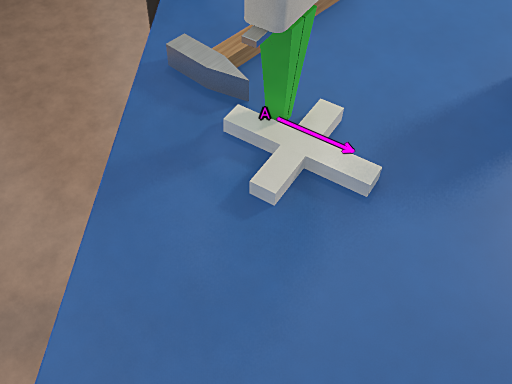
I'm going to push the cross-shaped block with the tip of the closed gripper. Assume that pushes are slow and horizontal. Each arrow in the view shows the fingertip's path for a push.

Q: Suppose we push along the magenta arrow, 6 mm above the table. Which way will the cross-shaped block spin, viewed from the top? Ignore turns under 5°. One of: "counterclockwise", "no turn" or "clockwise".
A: clockwise
